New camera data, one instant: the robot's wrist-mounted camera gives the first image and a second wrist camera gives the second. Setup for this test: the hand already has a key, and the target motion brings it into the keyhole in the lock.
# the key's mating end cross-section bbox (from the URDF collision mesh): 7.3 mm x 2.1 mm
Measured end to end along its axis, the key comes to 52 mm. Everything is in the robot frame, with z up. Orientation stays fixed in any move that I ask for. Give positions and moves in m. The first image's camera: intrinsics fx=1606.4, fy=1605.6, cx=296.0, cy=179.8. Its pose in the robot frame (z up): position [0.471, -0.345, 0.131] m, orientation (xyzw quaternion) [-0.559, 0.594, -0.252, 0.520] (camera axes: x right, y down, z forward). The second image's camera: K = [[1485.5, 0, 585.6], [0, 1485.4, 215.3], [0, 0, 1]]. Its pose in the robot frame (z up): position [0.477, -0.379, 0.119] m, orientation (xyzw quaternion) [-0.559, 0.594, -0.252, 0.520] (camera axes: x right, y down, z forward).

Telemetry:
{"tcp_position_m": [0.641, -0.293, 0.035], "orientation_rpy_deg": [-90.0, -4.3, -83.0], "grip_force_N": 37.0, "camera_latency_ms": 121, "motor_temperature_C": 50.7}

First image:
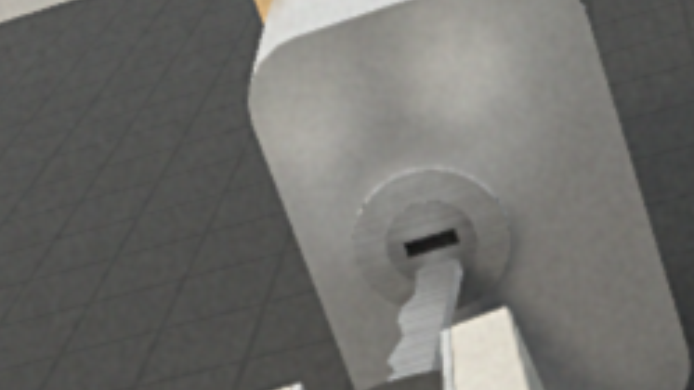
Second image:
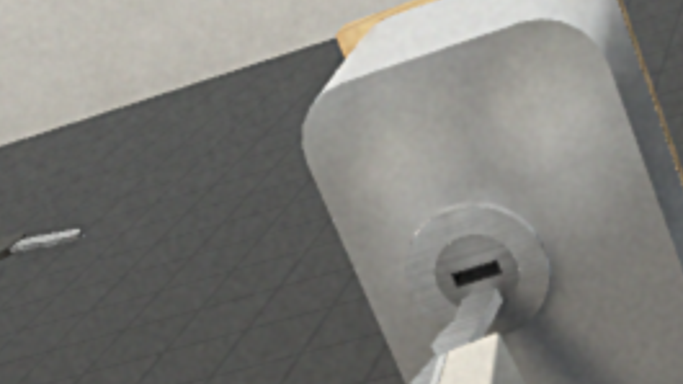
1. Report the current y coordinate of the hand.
-0.293
